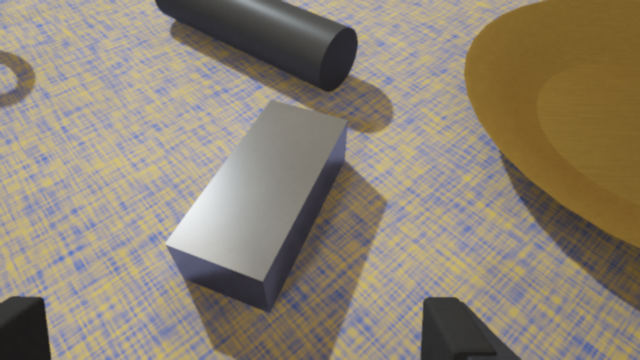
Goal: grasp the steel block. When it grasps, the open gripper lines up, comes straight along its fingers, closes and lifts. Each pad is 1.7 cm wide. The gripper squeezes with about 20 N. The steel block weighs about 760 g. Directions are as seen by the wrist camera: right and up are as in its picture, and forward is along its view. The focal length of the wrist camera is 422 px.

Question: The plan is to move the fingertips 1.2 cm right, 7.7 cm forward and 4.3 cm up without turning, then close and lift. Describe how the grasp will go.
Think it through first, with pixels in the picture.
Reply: Open fingertips: (183, 175) and (406, 175)
Their height above the table: 1.5 cm
Way in: clear.
The fingers overlap it by 3.0 cm from their tips.
Width at the pads: 4.8 cm
Once gripped, the pads press on it head-on.
Weight: about 760 g
Center of mass: (270, 194)
The pads can hold that.
Answer: It's held firmly, and lifts cleanly.

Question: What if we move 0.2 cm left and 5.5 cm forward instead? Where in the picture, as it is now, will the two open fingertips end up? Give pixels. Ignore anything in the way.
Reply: (131, 280) and (383, 281)

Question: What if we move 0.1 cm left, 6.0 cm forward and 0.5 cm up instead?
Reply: (140, 265) and (384, 265)

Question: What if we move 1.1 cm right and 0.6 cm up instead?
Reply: (89, 308) and (461, 308)

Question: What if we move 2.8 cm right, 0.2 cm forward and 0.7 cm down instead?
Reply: (155, 352) and (520, 353)

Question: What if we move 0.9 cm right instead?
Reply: (82, 328) and (454, 329)
